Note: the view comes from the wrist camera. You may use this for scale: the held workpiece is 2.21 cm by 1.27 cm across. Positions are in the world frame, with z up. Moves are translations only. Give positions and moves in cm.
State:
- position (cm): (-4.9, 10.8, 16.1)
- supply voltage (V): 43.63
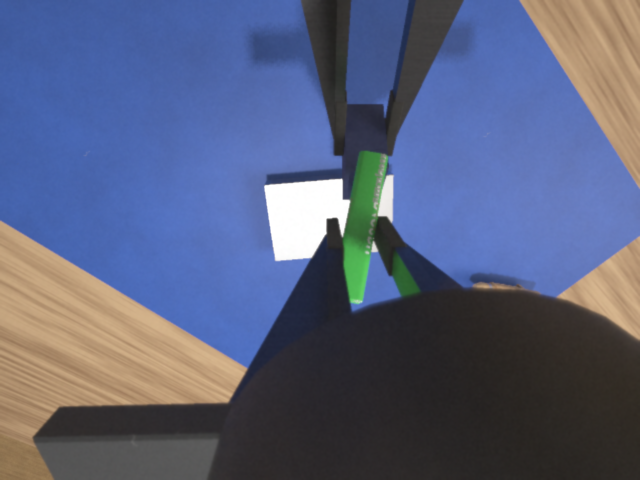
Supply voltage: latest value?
43.63 V
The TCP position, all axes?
(-4.9, 10.8, 16.1)
